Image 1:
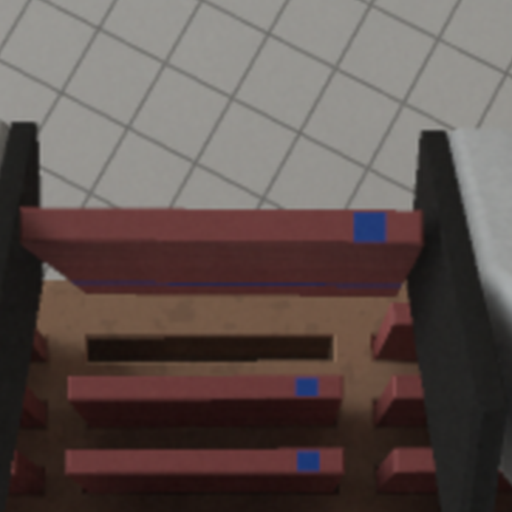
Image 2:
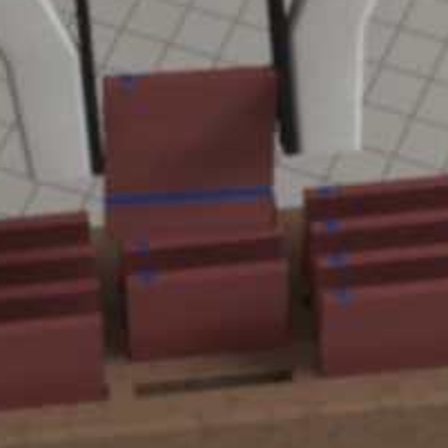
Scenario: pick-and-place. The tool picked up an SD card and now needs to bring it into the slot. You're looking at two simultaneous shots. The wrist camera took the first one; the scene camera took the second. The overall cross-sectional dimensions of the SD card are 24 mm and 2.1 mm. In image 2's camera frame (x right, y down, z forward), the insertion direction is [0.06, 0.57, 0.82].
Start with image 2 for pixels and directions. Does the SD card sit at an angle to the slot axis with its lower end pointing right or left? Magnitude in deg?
1° left
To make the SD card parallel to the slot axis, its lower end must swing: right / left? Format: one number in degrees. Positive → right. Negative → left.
1
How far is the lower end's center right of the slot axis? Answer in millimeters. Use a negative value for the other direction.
-3
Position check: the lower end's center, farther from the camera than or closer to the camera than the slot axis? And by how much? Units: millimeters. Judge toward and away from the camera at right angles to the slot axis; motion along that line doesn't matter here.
0 mm
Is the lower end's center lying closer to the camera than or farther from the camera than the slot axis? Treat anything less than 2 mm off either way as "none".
none
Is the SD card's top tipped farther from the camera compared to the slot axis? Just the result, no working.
Yes
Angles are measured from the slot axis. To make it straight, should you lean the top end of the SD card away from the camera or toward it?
toward
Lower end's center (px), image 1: (241, 282)
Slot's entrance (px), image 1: (210, 348)
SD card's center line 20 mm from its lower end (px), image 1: (229, 250)
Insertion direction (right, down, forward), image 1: [0.00, 0.20, 0.98]
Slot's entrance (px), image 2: (212, 381)
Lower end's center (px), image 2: (187, 233)
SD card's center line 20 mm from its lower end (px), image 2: (189, 135)
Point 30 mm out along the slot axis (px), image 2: (210, 263)
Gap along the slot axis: 37 mm
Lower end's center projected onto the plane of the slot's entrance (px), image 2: (190, 380)
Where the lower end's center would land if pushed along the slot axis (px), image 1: (243, 355)
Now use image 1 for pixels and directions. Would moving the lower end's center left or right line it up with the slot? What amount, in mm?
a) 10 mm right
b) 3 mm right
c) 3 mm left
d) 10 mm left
c
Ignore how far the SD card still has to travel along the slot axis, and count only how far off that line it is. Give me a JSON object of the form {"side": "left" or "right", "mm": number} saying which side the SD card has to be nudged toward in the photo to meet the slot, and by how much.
{"side": "left", "mm": 3}
